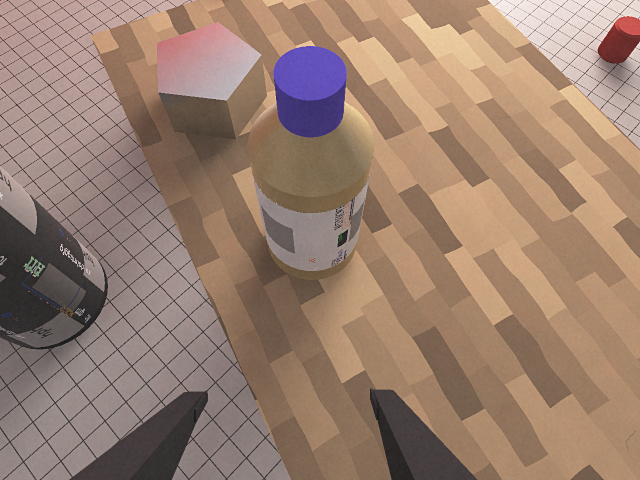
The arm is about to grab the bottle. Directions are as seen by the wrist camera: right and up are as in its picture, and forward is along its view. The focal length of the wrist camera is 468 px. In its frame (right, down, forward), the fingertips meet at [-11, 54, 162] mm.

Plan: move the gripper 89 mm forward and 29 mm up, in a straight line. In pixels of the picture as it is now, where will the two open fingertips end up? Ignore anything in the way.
[248, 285] and [352, 284]

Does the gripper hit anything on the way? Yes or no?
No

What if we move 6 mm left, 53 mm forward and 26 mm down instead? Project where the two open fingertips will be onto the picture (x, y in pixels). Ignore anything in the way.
[223, 413] and [345, 411]

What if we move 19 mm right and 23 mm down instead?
[262, 462] and [424, 460]
